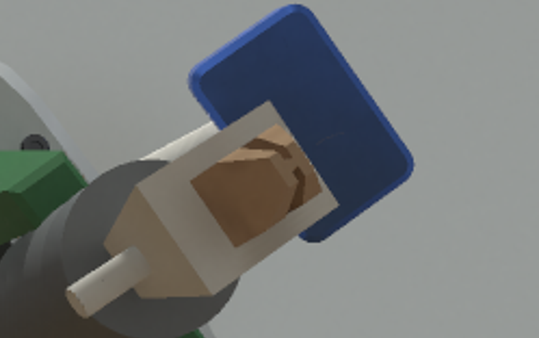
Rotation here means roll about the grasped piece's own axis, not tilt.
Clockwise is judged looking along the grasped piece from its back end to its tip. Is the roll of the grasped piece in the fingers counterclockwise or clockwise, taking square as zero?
counterclockwise
